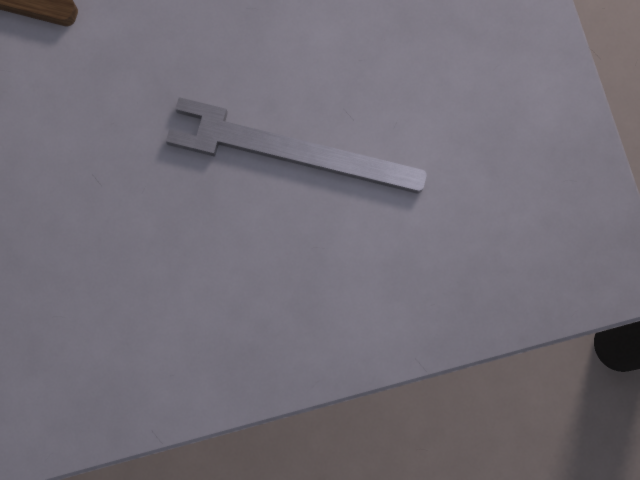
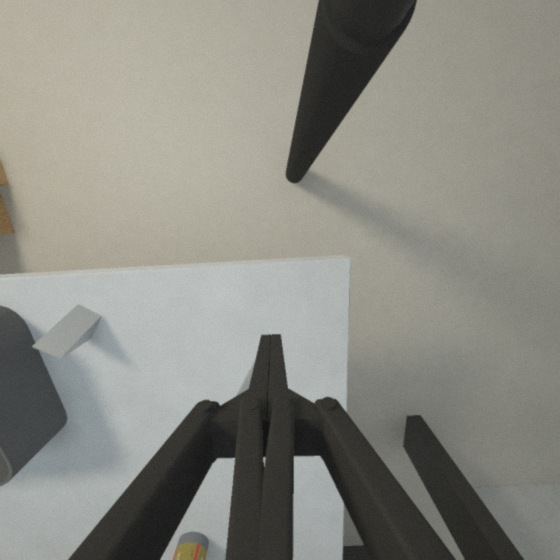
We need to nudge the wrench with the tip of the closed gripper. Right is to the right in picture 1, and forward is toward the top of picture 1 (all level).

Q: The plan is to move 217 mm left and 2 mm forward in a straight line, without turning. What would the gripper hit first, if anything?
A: Nothing
